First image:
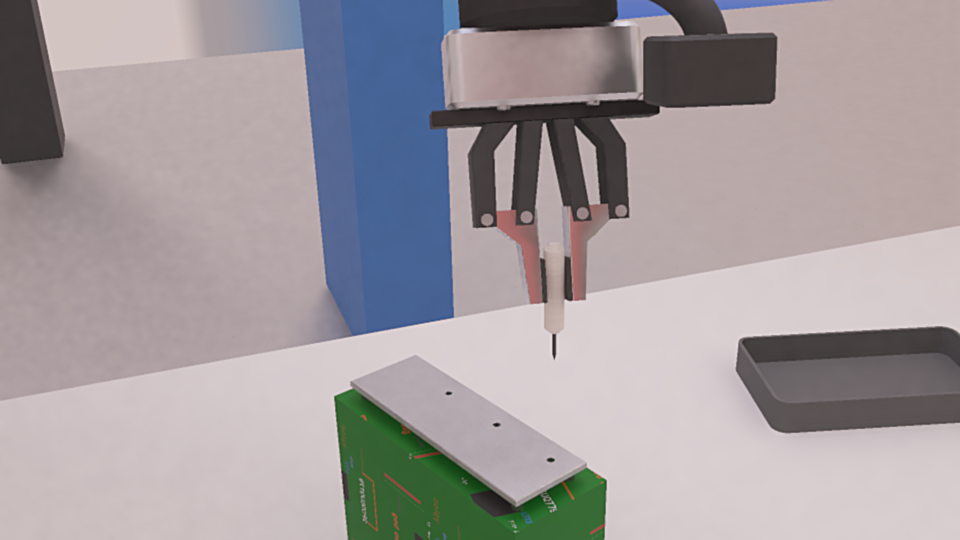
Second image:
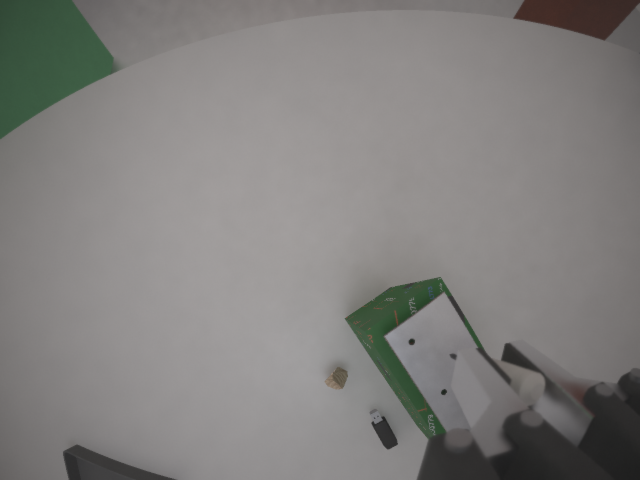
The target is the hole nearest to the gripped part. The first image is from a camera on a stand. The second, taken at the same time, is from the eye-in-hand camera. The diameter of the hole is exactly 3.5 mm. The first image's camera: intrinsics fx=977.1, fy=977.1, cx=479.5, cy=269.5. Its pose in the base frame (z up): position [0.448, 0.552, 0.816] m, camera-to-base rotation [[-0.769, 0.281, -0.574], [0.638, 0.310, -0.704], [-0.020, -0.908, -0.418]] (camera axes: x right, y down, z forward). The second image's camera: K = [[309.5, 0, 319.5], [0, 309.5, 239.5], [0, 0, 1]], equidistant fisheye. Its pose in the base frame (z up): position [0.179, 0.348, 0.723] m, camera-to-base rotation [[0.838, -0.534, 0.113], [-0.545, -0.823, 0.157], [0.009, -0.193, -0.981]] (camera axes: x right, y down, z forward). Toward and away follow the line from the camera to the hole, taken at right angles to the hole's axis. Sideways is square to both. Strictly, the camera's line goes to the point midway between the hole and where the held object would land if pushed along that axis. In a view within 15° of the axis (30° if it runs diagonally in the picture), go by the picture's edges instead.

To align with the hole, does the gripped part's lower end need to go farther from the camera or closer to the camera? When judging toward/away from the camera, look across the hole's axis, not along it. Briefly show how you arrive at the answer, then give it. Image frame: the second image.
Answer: The second image: tip at (449, 354), hole at (411, 341)
The first image: tip at (554, 360), hole at (550, 459)
Let g be the gap along the axis, d the offset away from the second image's camera, and s the offset downward in the second image
s ≈ -0.9 mm
In the second image it looks 15.0 mm out along the axis: 0.33 g + 0.95 d + 0.01 s = 15.0
In the first image it looks 39.6 mm out along the axis: 0.81 g + 0.14 d + 0.57 s = 39.6
Solving: g = 49.8 mm, d = -1.5 mm
=> Farther
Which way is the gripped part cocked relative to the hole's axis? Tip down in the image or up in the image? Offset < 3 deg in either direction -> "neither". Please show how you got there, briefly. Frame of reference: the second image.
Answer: Tip at (449, 354)
50 mm back along its center line: (536, 390)
If it were straight, that would be at (535, 385)
The difference has a component of 5.4 px down in the image
At about 4.49 px/mm, that's 5.4 / 4.49 = 1.2 mm
Its tail end leans asin(1.2 / 50) = 1° that way, so its tip points up in the image
=> neither
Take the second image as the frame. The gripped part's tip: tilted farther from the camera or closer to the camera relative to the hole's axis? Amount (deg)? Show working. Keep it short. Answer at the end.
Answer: If it were straight, the gripped part would be seen about 26° from end-on
It's seen about 28° from end-on
Its tail end leans 28 - 26 = 2° farther from the camera, so its tip points closer to the camera
=> Closer, 2 deg
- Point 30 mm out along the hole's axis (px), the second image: (432, 350)
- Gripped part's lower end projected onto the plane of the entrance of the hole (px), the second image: (410, 339)
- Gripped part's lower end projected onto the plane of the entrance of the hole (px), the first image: (552, 461)
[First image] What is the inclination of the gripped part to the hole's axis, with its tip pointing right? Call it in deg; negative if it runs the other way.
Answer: 1
